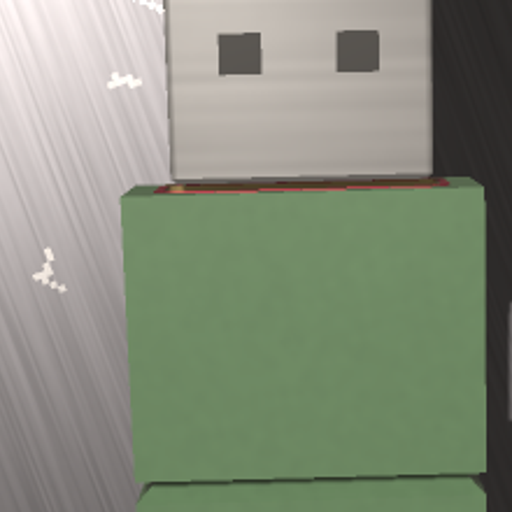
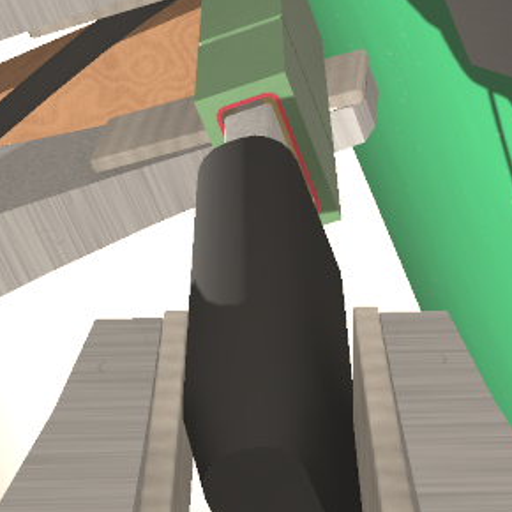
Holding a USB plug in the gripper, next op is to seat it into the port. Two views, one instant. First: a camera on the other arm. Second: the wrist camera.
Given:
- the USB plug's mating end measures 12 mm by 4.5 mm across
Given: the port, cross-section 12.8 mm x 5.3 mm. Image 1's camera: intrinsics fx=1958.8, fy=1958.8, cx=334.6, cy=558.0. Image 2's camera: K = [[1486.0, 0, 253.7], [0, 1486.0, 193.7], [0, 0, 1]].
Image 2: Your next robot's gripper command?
It's lined up and straight, so guide it straight in.
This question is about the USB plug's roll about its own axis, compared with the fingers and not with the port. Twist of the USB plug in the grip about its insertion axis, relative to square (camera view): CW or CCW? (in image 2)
CCW
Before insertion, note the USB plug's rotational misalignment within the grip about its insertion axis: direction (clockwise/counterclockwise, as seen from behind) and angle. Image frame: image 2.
Counterclockwise, 19°
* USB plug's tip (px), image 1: (302, 178)
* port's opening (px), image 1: (302, 186)
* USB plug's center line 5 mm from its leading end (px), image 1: (299, 68)
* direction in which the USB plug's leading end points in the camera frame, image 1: [0.02, 0.97, 0.25]
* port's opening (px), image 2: (269, 162)
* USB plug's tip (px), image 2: (269, 163)
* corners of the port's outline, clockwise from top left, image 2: (218, 112), (273, 94), (318, 210), (266, 227)
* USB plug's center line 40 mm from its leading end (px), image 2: (275, 431)
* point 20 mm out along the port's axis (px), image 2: (272, 275)
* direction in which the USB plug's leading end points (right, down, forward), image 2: [0.00, -0.48, 0.88]
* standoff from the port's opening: 0.3 mm
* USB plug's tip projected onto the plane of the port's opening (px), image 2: (269, 162)
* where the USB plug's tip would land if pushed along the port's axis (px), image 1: (302, 186)
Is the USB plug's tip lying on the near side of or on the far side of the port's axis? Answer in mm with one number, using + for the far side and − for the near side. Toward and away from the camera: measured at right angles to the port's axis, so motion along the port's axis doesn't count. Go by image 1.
0.0
